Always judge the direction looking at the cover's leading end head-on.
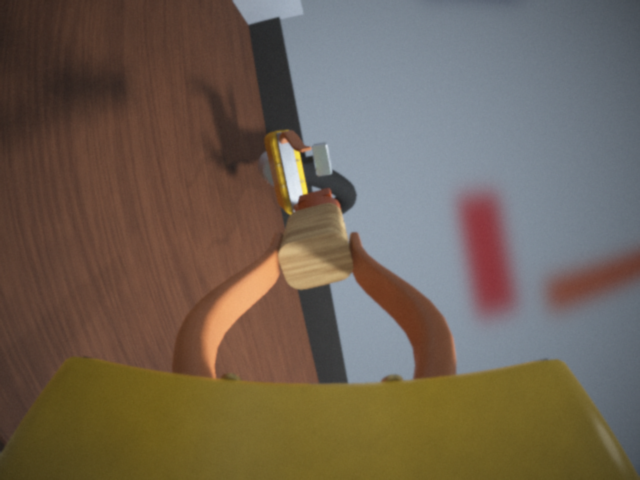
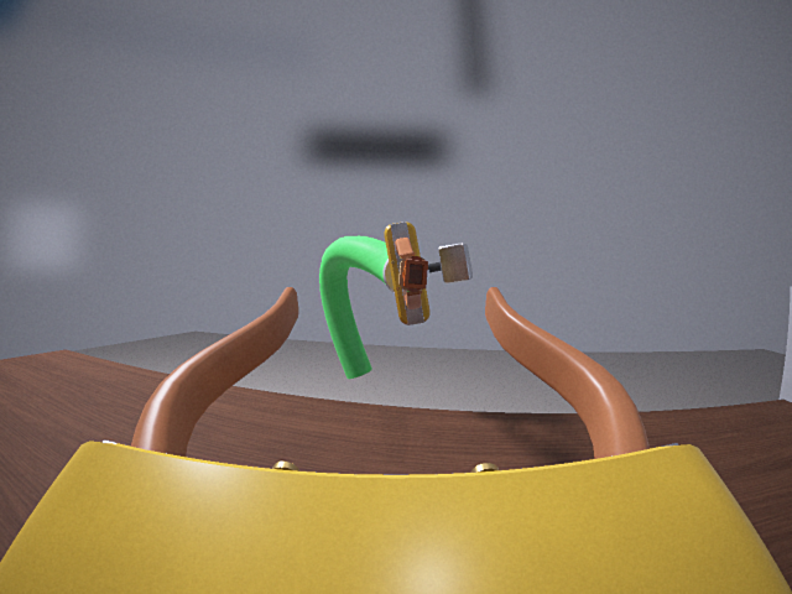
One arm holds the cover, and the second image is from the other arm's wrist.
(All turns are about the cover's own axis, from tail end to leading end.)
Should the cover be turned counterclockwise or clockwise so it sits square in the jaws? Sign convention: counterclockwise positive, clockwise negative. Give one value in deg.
15
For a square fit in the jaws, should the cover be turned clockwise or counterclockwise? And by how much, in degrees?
counterclockwise, 15°
